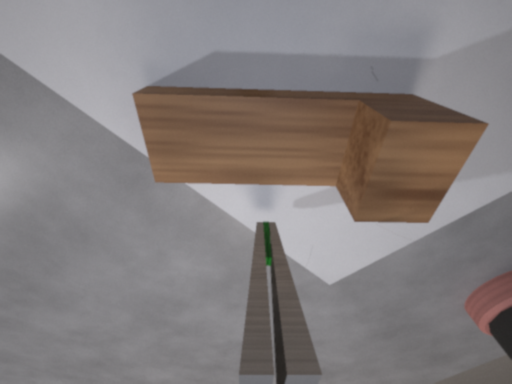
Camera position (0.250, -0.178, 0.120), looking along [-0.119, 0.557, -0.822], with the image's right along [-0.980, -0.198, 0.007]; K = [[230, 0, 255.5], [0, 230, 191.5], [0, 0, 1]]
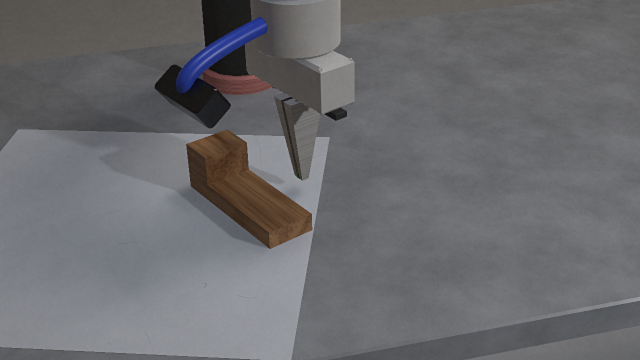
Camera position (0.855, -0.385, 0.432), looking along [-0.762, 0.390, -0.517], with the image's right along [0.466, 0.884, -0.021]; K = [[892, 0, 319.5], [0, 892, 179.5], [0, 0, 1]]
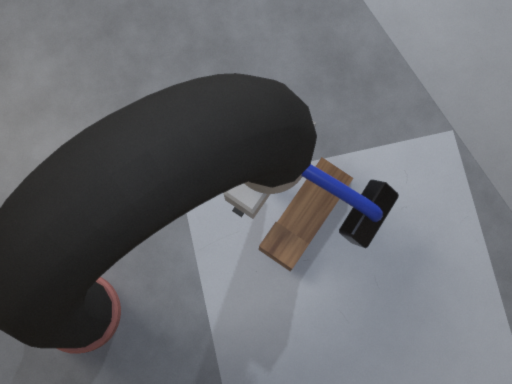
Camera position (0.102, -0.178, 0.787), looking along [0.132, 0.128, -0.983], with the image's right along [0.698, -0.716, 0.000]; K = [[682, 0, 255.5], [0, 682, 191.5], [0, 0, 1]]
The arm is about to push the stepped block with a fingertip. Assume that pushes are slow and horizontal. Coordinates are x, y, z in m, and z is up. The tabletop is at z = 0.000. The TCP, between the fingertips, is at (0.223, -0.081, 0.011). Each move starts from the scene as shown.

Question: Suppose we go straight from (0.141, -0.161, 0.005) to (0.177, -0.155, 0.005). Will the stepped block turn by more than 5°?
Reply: No.

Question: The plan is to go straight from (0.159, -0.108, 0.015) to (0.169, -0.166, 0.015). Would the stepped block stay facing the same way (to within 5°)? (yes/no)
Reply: no

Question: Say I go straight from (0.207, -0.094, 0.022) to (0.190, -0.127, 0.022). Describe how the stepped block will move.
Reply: It slides, and turns counterclockwise by about 15° (seen from above).

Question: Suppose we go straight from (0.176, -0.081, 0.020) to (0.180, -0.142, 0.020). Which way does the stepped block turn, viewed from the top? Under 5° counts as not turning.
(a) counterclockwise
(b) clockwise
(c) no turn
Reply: a

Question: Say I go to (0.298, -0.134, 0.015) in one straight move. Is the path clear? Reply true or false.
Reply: false

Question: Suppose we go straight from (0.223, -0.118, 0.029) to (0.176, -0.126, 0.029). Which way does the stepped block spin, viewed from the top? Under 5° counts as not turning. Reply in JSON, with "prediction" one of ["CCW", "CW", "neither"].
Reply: {"prediction": "CCW"}

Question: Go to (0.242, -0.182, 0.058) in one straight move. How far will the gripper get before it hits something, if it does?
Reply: All the way

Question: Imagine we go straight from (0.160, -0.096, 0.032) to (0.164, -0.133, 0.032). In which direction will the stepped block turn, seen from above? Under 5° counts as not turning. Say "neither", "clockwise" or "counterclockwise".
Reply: counterclockwise

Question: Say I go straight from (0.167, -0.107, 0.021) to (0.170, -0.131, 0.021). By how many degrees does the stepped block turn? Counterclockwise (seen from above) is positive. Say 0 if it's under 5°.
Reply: 10
